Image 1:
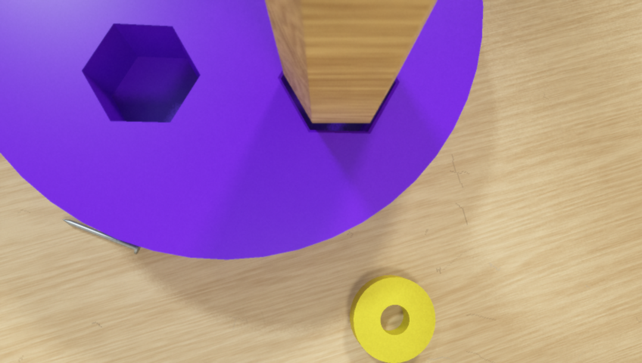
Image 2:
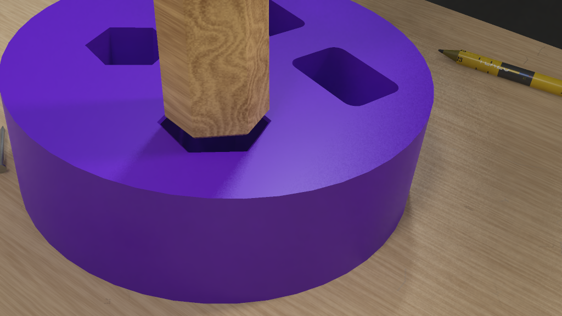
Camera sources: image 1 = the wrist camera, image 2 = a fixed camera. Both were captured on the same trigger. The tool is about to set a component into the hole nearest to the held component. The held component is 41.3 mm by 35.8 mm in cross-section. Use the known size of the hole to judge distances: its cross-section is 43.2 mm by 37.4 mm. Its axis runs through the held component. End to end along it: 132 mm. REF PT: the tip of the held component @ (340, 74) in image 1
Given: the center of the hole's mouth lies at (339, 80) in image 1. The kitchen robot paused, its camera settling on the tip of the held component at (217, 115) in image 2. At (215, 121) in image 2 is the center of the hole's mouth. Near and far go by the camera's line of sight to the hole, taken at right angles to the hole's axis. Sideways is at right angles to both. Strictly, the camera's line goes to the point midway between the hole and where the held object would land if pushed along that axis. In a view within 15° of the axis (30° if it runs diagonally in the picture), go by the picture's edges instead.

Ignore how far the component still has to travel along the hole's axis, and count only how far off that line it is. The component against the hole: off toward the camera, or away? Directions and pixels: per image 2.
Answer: away
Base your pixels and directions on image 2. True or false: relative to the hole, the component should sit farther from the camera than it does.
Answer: False
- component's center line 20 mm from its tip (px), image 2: (215, 69)
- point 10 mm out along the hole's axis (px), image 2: (215, 100)
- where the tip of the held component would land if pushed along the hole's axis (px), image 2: (217, 120)
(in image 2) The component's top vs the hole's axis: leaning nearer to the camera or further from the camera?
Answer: further
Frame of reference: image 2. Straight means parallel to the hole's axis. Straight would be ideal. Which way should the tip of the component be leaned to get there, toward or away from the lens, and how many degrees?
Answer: Away from the lens, 6°
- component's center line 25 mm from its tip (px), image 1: (344, 51)
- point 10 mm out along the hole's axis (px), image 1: (344, 72)
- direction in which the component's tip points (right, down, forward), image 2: [-0.01, 0.84, 0.54]
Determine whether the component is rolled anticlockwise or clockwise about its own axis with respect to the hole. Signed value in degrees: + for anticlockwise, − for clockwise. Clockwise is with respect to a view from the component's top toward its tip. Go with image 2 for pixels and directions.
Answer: 0
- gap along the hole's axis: 2.6 mm
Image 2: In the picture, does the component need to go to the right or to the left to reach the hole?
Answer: It needs to go to the left.
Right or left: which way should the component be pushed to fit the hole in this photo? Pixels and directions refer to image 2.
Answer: It should be pushed to the left.
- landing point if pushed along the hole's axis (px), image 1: (339, 76)
